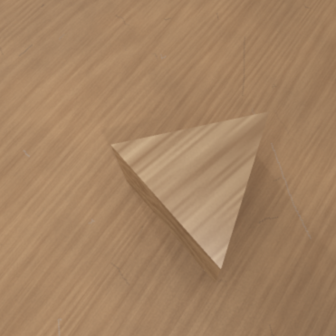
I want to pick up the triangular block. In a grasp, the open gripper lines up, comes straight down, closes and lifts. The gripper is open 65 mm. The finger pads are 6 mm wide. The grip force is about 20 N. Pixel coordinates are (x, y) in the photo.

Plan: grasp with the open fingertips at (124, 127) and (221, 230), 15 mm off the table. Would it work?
No.
